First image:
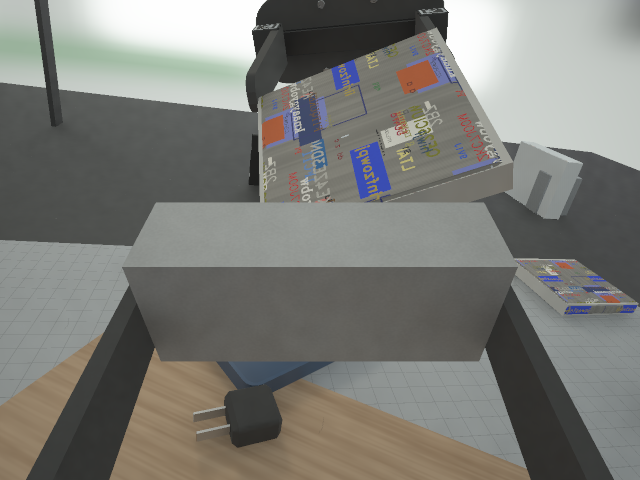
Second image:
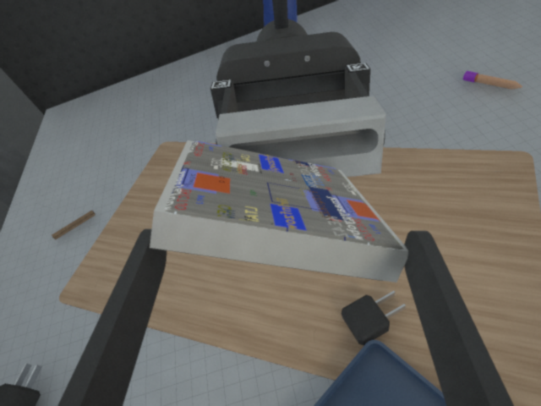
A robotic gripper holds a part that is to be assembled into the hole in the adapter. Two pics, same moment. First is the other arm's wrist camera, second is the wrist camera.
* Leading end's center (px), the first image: (381, 216)
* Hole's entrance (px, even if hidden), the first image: (319, 238)
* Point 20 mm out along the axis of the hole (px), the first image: (319, 202)
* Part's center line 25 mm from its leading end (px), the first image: (369, 166)
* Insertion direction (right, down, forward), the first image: [0.00, 0.64, -0.77]
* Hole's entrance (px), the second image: (301, 148)
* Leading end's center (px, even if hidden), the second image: (265, 167)
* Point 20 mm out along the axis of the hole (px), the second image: (304, 166)
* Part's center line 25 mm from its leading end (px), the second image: (269, 183)
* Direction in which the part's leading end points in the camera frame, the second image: [-0.10, -0.41, 0.91]
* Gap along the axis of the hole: 13.8 mm
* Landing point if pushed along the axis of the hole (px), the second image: (265, 154)
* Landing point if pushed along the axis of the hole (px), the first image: (386, 242)
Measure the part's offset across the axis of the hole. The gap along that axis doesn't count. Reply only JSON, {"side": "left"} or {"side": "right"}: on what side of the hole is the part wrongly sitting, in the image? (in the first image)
{"side": "right"}
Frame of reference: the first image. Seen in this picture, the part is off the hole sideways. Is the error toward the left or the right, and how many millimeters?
Toward the right, 21.0 mm
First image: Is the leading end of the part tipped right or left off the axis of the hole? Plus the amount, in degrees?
4° right
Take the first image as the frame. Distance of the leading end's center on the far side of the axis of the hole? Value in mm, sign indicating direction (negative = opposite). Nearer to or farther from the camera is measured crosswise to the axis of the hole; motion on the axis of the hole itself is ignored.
4.2
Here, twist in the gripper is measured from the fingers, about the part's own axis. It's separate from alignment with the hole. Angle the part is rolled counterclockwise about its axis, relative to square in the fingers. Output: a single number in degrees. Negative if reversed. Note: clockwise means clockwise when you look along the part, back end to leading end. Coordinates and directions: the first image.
-14
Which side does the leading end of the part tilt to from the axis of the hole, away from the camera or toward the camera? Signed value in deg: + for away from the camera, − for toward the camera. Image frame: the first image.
13
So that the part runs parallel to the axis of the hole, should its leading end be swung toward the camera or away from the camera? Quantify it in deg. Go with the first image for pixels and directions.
13° toward
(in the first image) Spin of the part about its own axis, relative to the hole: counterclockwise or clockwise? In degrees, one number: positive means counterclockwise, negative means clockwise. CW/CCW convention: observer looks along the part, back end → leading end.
-20
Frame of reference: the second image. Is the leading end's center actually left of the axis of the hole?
Yes
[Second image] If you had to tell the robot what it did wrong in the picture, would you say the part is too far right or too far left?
I'd say it's too far left.
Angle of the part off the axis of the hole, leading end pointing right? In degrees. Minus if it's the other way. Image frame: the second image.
-6
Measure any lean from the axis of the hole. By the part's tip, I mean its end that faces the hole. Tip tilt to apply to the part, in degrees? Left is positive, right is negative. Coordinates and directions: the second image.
-6°
